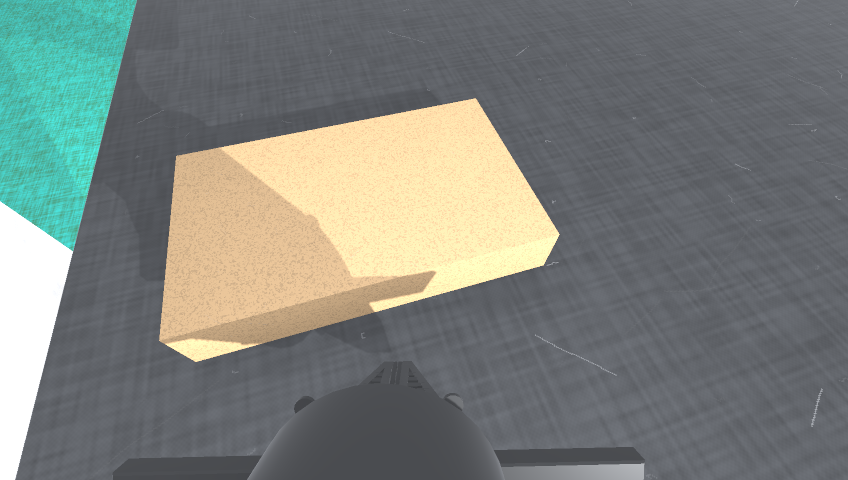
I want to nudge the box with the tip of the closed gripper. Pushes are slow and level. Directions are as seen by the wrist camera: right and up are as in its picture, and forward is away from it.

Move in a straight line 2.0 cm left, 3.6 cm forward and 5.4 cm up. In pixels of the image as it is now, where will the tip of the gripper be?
(364, 242)

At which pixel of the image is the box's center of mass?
(357, 209)

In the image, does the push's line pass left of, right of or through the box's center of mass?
Through it

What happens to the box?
It slides along with almost no turn.

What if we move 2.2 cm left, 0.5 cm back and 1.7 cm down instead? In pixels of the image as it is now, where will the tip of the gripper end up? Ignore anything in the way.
(344, 417)
